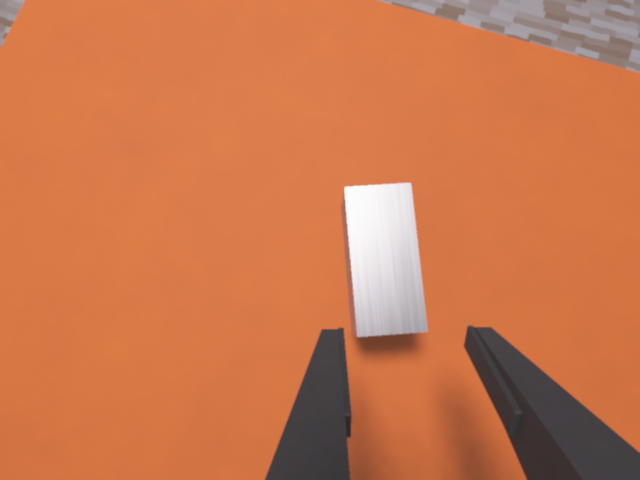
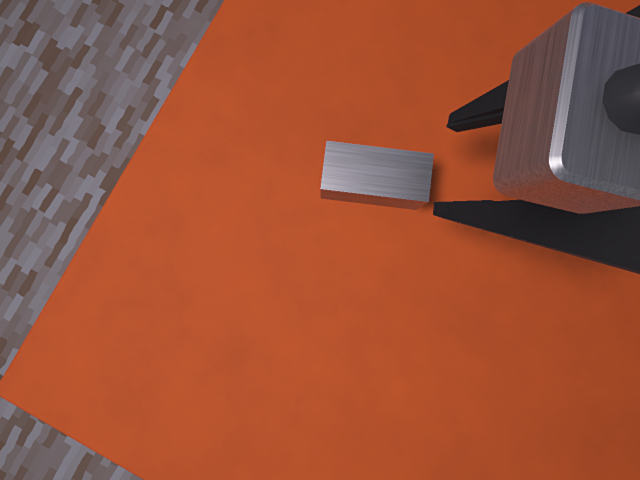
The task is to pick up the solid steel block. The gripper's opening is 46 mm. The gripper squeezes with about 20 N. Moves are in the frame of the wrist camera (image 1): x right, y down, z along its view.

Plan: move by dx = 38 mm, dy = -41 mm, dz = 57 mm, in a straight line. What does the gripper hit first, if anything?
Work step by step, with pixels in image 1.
Path of the gripper's tip: [404, 336] to [451, 231]
Height above the table: 88 mm to 38 mm
After 71 mm, a finger hits the solid steel block at [400, 248].
Answer: The solid steel block

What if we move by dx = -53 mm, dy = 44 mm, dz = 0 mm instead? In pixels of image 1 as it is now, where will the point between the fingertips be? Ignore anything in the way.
[265, 452]

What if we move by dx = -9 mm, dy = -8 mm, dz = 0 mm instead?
[380, 314]
